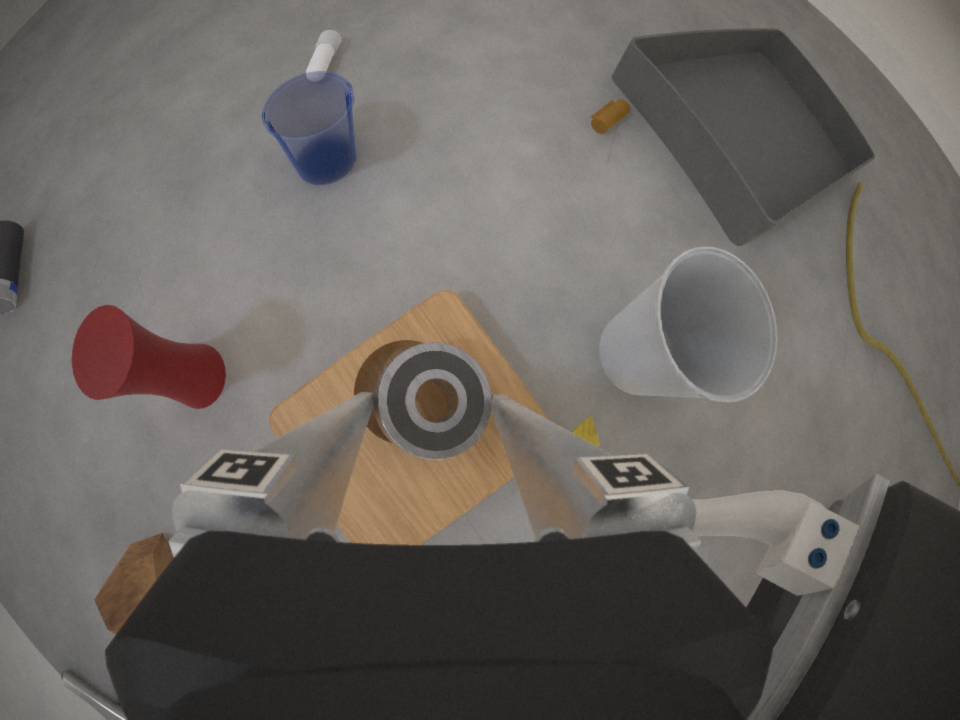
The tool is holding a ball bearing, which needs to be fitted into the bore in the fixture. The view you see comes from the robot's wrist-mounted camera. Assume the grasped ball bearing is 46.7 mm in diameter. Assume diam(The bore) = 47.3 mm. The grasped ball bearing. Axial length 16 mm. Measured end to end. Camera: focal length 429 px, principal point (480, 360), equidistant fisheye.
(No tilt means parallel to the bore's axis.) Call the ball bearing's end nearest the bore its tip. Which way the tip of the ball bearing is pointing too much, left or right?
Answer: It points too much to the left.
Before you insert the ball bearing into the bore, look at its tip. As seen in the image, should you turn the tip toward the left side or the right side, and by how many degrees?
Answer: The right side, 13 degrees
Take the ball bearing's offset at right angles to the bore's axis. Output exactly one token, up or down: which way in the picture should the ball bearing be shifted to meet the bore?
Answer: up
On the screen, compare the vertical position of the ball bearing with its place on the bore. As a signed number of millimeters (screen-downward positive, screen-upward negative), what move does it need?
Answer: -4.5 mm
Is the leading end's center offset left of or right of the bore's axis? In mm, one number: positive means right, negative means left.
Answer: 9.5
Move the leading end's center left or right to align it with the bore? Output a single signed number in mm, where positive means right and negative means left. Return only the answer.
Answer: -9.5
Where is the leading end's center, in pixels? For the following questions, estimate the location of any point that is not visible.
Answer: (427, 402)
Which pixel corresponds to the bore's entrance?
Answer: (406, 392)
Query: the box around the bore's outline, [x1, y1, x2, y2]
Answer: [354, 340, 459, 445]
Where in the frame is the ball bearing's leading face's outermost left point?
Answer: (373, 400)
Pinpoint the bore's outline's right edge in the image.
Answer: (459, 393)
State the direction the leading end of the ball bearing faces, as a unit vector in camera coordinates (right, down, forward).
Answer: [-0.35, 0.13, 0.93]
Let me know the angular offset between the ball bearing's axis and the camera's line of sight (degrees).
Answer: 13°
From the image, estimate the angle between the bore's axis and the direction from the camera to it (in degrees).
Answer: 5°
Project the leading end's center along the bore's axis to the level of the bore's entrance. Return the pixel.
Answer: (427, 402)
